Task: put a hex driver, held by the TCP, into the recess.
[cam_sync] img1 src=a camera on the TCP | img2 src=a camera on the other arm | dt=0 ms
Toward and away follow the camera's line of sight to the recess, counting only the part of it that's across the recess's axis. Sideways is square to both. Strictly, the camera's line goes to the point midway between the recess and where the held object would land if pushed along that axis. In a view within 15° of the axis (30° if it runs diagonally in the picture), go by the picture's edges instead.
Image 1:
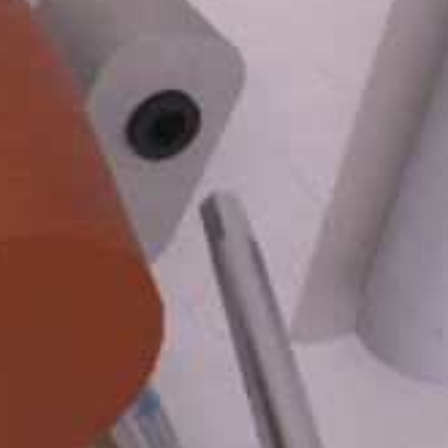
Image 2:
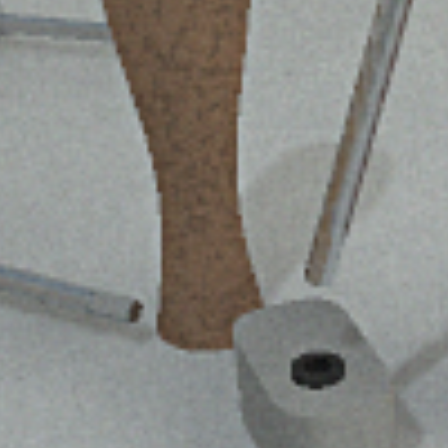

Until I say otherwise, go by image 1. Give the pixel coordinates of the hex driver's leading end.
(221, 206)
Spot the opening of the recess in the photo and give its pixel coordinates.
(166, 129)
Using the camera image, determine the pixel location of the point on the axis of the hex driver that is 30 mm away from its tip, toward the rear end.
(267, 364)
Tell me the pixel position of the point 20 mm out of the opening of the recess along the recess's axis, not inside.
(241, 216)
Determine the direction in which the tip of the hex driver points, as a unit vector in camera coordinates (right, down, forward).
[0.03, -0.58, 0.82]
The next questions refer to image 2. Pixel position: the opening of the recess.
(317, 365)
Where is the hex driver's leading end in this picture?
(317, 281)
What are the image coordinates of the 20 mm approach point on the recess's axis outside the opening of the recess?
(310, 272)
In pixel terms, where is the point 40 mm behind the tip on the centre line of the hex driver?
(375, 72)
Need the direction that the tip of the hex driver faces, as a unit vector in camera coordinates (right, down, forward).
[-0.26, 0.90, 0.35]
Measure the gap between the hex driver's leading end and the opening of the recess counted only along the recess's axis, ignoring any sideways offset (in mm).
17.5 mm
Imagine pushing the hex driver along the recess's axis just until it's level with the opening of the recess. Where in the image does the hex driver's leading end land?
(323, 363)
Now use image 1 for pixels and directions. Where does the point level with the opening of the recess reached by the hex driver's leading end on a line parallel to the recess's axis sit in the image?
(157, 131)
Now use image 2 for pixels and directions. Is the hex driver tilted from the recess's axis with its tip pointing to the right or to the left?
left
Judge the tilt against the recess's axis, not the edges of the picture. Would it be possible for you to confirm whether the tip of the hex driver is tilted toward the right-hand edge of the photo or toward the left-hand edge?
It is tilted toward the left-hand edge.
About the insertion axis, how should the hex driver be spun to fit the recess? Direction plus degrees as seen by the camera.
CW 16°
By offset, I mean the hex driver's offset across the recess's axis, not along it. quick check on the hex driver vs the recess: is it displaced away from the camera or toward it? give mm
away from the camera, 0.8 mm
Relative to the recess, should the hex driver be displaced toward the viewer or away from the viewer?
Toward the viewer
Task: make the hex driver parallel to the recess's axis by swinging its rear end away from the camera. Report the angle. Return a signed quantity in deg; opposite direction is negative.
-8
